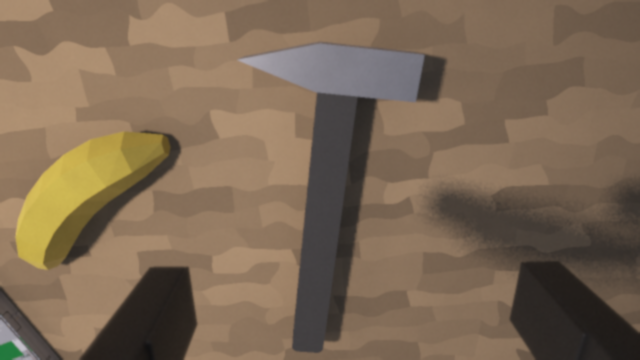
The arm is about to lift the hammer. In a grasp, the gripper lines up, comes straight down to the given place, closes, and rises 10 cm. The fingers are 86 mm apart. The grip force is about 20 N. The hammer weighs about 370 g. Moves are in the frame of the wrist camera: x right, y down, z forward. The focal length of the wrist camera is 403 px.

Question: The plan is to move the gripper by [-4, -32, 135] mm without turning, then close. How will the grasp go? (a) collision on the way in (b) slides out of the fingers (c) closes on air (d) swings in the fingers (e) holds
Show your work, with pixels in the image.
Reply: Open fingertips: [257, 177] and [399, 175]
Their height above the table: 7 mm
Way in: clear.
The fingers overlap it by 11 mm from their tips.
Width at the pads: 22 mm
Once gripped, the pads press on it head-on.
Weight: about 370 g
Center of mass: [342, 90], 53 mm horizontally from the middle of where it's gripped
The pads can hold that.
Answer: e

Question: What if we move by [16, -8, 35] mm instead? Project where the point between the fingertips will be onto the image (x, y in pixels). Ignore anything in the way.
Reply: [390, 242]

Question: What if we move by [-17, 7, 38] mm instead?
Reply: [298, 283]

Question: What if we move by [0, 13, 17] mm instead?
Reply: [349, 318]
